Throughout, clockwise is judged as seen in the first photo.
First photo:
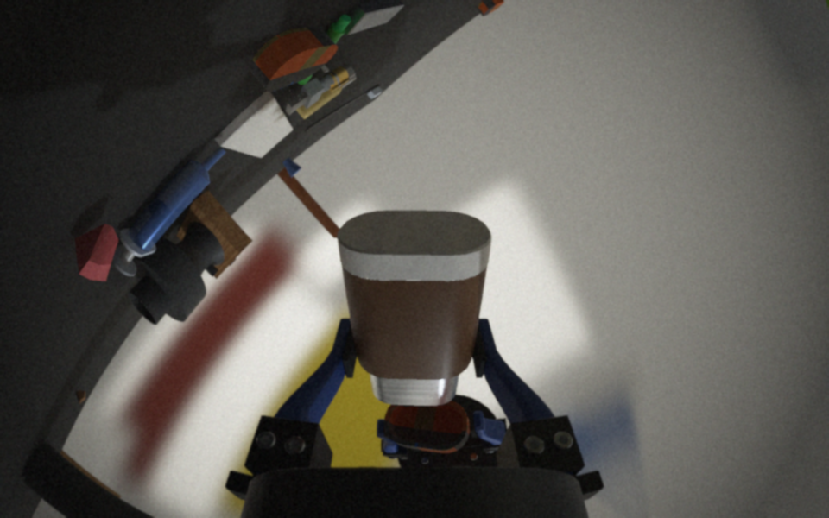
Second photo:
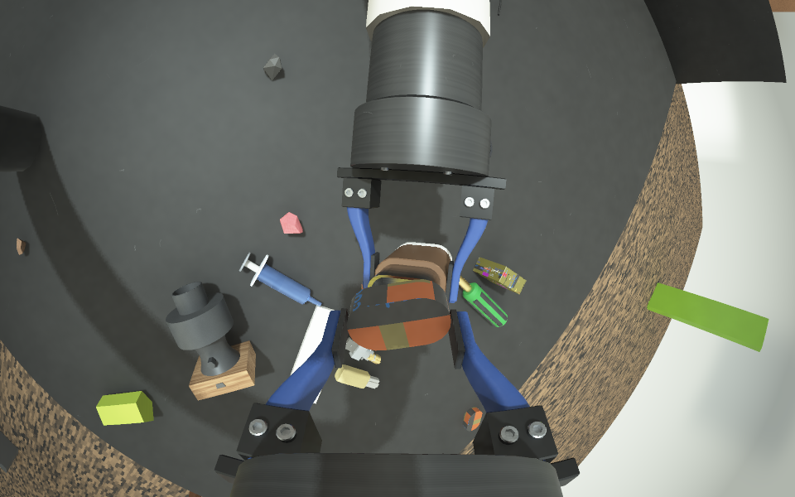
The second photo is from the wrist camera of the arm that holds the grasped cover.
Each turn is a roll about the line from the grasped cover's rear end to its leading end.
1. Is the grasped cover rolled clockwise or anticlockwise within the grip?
Clockwise
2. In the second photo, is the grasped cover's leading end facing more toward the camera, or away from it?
Away
